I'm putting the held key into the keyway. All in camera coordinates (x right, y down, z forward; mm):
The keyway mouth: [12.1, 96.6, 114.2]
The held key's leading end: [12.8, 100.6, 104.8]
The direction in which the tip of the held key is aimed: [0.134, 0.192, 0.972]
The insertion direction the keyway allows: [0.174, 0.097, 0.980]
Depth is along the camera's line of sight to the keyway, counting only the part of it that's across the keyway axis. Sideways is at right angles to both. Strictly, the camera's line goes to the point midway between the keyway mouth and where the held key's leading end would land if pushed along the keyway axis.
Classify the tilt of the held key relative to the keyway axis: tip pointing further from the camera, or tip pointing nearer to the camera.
Further
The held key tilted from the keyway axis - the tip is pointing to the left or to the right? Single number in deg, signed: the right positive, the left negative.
-2
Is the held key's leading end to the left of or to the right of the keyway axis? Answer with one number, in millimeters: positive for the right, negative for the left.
2.7
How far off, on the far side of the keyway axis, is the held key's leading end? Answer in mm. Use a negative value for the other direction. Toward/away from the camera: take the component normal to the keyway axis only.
4.6
